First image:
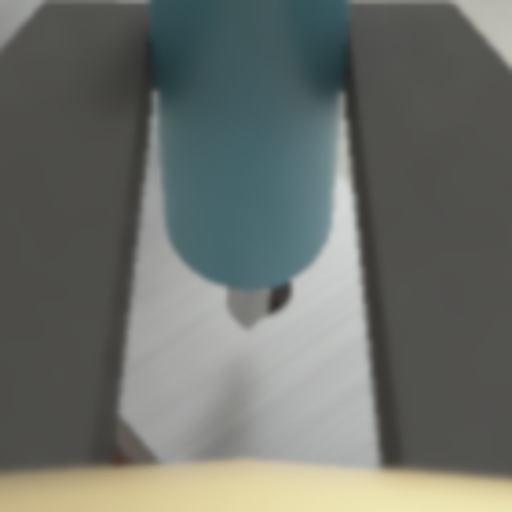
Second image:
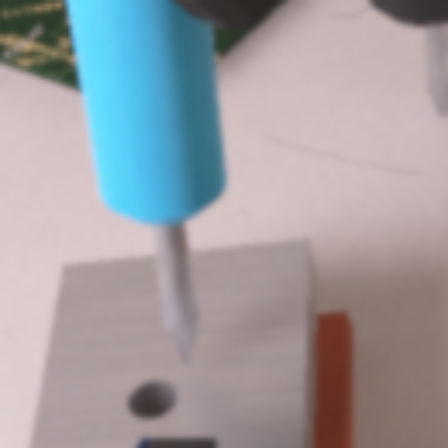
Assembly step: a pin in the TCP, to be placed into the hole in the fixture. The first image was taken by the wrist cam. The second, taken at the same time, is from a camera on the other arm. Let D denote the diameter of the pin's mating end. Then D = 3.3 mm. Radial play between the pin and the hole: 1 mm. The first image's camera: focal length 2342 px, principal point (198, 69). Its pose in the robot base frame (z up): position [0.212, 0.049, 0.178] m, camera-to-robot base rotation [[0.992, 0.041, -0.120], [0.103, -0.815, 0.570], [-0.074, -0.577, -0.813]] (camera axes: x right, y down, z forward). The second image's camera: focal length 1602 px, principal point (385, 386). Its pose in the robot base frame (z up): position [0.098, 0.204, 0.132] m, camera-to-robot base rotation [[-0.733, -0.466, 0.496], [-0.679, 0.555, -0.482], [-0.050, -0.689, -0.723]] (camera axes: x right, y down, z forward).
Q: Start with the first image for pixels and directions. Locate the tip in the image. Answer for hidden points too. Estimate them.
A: (248, 328)

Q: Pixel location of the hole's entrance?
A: (260, 288)

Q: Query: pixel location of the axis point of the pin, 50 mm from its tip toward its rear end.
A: (248, 7)

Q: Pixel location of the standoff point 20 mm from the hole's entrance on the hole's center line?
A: (262, 141)

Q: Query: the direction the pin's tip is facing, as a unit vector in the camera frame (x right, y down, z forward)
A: [0.02, 0.48, 0.88]

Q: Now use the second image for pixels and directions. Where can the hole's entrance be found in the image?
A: (152, 399)

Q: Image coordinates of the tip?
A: (187, 363)

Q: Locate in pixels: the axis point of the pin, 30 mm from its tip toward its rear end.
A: (152, 103)

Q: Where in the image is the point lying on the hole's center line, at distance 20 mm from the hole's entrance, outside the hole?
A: (102, 253)

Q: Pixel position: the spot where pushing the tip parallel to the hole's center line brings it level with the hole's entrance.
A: (190, 374)

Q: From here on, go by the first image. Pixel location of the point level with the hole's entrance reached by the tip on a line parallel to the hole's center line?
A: (248, 339)

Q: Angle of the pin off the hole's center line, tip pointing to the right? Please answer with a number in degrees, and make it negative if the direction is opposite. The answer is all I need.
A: 0

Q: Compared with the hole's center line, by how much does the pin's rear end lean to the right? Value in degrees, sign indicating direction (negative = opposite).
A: 0

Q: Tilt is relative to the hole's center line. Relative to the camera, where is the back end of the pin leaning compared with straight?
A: Toward the camera

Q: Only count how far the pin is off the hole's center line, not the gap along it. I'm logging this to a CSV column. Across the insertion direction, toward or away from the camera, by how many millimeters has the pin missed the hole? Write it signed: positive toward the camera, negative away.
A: 4.7

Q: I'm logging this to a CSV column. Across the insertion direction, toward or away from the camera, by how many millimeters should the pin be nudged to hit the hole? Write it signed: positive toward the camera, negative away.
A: -4.7
